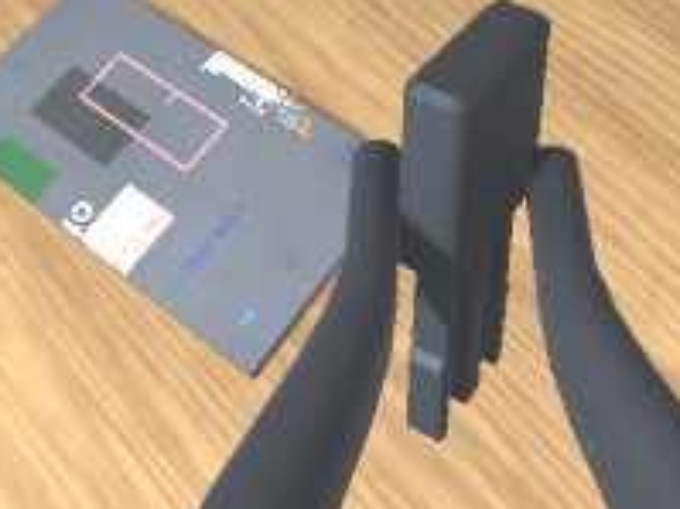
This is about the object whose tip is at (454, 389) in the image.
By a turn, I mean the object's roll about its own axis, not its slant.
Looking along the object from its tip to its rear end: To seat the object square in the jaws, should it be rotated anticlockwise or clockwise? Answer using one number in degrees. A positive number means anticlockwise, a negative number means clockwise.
-30.8
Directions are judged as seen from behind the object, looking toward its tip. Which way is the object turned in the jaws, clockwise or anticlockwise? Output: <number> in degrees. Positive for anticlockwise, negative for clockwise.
-30.8
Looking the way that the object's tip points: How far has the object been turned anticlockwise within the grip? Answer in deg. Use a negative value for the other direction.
-30.8
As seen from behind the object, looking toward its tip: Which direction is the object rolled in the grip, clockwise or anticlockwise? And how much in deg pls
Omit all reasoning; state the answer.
clockwise, 30.8°
